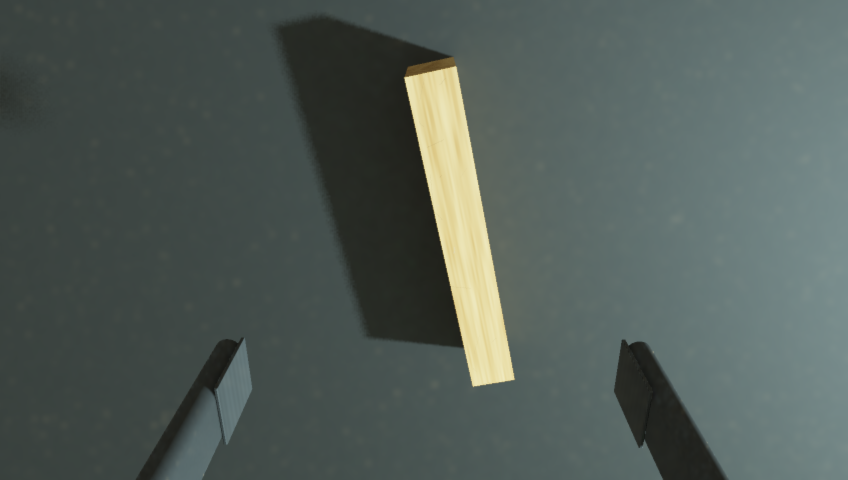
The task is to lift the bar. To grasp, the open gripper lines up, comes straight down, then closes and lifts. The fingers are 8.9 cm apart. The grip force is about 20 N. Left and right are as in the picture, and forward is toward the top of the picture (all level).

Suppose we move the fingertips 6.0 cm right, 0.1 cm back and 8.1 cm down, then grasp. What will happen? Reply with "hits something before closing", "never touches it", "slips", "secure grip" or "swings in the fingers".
hits something before closing

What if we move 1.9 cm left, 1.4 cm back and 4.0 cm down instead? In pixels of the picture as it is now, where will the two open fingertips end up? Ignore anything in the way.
(229, 323) and (512, 324)

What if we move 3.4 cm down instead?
(281, 295) and (584, 296)

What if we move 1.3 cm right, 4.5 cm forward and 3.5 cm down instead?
(314, 146) and (650, 147)

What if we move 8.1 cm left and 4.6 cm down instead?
(35, 274) and (316, 275)

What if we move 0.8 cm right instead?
(282, 363) and (651, 365)

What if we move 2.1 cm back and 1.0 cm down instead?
(268, 406) and (596, 408)
